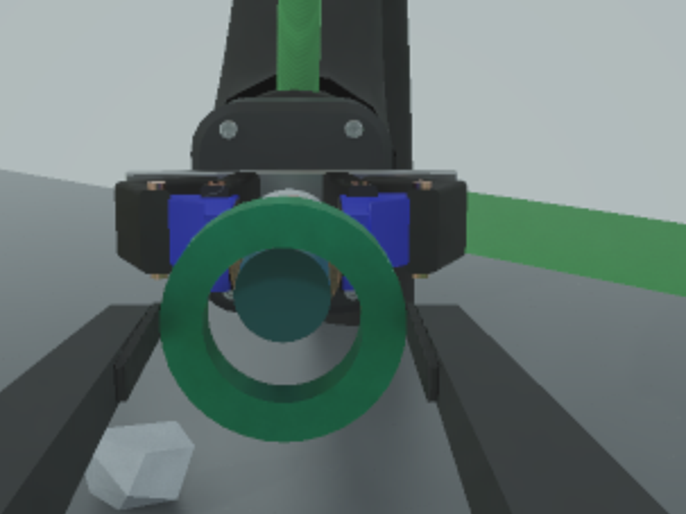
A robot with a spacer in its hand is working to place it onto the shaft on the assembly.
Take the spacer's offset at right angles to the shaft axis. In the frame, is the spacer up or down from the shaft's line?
It's down from the line in the frame.
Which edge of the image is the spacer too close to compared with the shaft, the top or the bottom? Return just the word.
bottom
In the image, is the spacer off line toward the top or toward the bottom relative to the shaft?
Toward the bottom
